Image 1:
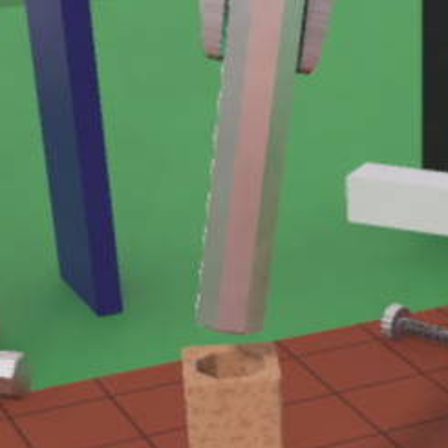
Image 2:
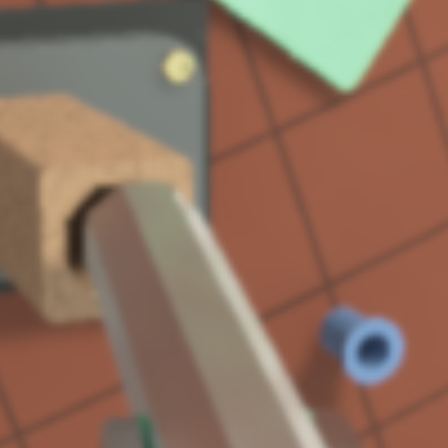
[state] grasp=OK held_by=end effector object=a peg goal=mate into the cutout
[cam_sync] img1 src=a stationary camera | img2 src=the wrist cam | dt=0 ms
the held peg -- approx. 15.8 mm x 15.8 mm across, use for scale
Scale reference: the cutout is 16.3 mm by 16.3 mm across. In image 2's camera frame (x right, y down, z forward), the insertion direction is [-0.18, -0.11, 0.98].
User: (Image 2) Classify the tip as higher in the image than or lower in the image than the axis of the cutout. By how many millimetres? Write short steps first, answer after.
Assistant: Tip at (142, 235), cutout at (118, 239)
Gap along the axis ≈ 11.7 mm
Pushed straight in, it lands at (117, 217)
Its miss has a component of 22.2 px toward the top of the picture
Scale that way ≈ 6.69 px/mm
Offset = 22.2 / 6.69 = 3.3 mm
Answer: 3.3 mm higher

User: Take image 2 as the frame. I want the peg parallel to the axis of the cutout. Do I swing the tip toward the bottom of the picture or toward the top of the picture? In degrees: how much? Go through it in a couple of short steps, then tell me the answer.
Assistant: Tip at (142, 235)
50 mm back along its center line: (203, 385)
If it were straight, that would be at (283, 336)
The difference has a component of 44.8 px toward the bottom of the picture
At about 8.67 px/mm, that's 44.8 / 8.67 = 5.2 mm
Its rear end leans asin(5.2 / 50) = 6° that way, so its tip points toward the top of the picture
Answer: 6° down

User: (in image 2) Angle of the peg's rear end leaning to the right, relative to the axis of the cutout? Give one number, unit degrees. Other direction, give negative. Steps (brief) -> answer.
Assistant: Tip at (142, 235)
50 mm back along its center line: (203, 385)
If it were straight, that would be at (283, 336)
The difference has a component of 73.9 px to the left
At about 8.47 px/mm, that's 73.9 / 8.47 = 8.7 mm
Its rear end leans asin(8.7 / 50) = 10° that way, so its tip points to the right
Answer: -10
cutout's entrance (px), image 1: (230, 363)
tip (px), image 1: (229, 324)
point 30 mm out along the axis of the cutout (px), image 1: (222, 246)
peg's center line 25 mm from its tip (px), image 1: (241, 221)
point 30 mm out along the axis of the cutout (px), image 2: (188, 292)
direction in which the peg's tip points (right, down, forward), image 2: [0.00, -0.21, 0.98]
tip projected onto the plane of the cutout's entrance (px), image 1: (232, 368)

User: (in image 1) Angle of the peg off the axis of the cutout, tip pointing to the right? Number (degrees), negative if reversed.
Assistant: -10
